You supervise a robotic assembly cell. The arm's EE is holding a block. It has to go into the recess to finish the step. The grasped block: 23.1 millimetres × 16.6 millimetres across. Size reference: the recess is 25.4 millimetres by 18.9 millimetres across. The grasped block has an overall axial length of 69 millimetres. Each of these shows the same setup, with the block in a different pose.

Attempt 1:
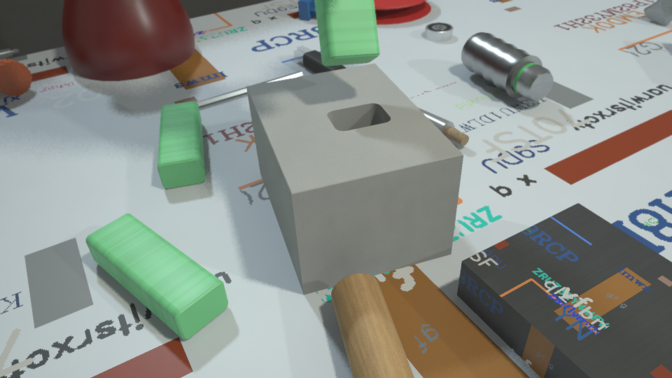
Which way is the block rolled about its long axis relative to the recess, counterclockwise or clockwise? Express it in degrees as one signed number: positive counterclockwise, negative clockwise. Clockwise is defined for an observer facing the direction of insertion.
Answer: 0
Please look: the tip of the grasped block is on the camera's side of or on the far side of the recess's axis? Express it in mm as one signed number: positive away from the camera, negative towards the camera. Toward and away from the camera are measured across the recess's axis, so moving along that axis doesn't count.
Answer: 13.6
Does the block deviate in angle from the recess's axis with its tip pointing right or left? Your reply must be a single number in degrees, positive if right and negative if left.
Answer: 5

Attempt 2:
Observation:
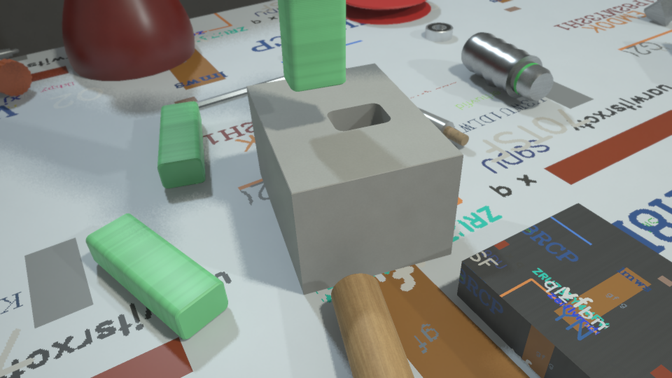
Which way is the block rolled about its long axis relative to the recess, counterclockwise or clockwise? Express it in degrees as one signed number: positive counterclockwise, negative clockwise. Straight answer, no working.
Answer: 1
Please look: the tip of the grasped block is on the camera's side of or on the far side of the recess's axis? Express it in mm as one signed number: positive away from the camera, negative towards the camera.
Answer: -3.5
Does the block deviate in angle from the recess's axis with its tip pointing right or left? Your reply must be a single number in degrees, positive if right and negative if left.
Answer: -2

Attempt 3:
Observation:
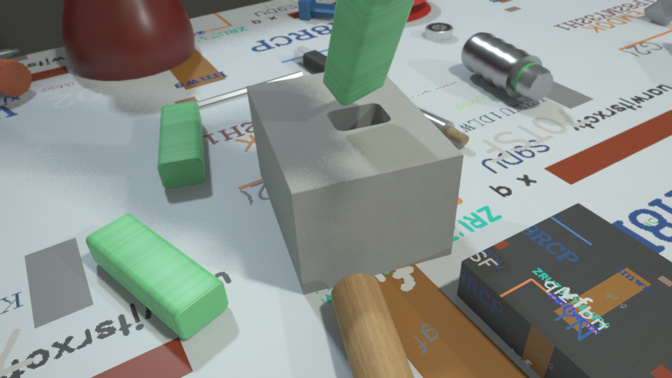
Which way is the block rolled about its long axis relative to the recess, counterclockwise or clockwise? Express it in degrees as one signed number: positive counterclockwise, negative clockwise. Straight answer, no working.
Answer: 19
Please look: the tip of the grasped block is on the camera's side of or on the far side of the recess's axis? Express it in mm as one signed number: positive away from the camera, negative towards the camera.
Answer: 0.4
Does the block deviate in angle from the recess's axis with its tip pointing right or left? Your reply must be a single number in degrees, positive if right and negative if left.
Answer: -10

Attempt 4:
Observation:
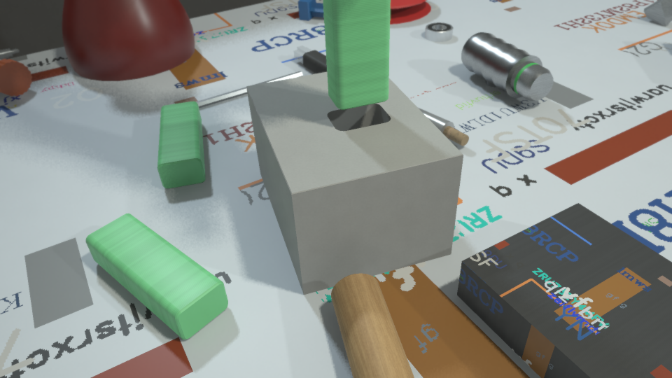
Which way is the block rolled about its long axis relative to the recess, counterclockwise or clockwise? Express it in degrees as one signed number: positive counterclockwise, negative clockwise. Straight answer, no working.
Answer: 0
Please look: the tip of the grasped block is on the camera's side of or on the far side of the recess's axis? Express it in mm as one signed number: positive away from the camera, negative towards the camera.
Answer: 0.0
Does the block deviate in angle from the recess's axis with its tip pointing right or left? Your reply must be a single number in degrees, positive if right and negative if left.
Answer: 0

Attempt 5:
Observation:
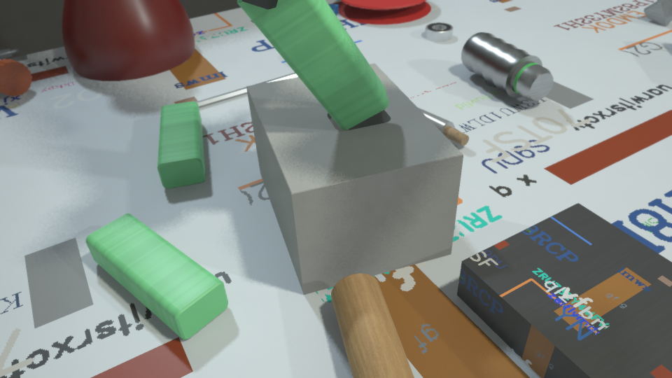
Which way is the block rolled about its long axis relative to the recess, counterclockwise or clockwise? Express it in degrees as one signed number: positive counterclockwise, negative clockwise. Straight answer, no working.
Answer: -15
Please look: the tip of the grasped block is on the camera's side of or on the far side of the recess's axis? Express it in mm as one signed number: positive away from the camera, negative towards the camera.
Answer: -4.6
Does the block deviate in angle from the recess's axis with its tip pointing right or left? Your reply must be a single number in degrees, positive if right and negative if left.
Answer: 29
